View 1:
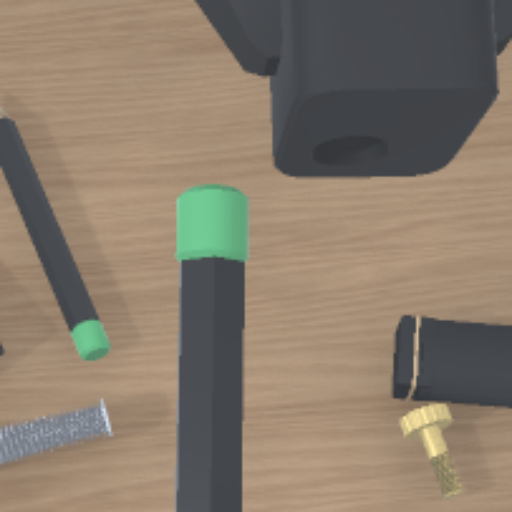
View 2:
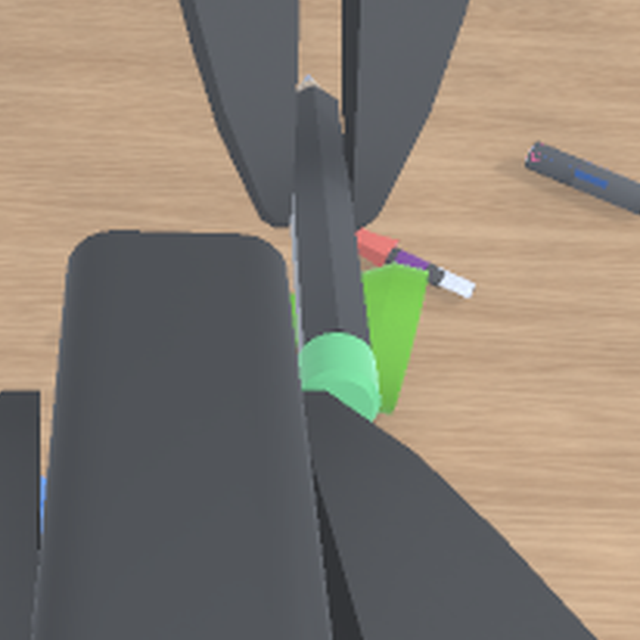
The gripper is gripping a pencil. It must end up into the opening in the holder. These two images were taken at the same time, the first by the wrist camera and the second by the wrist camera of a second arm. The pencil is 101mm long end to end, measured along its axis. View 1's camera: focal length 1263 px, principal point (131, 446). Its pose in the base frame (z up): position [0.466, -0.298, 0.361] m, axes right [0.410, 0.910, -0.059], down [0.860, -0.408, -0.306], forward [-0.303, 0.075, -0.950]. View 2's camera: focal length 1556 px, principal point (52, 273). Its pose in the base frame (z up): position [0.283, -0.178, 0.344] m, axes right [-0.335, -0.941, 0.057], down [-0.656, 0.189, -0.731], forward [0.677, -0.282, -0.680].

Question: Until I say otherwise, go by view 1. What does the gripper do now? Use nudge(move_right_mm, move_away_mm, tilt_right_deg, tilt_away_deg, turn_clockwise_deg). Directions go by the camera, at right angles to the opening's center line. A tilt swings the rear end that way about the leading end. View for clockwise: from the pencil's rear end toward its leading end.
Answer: nudge(18.6, -3.8, 3, -2, 0)
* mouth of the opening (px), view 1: (350, 151)
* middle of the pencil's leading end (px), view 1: (213, 193)
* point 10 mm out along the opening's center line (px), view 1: (353, 223)
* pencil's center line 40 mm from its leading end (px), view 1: (208, 484)
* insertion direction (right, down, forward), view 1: [-0.02, -0.99, 0.14]
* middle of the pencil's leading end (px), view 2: (339, 407)
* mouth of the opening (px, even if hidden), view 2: (195, 375)
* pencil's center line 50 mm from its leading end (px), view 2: (320, 213)
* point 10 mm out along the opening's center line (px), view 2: (193, 326)
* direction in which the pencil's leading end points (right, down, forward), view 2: [-0.10, 0.50, -0.86]
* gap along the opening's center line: 3.2 mm
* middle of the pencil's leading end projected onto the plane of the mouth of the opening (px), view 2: (342, 423)
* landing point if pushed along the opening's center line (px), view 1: (212, 170)
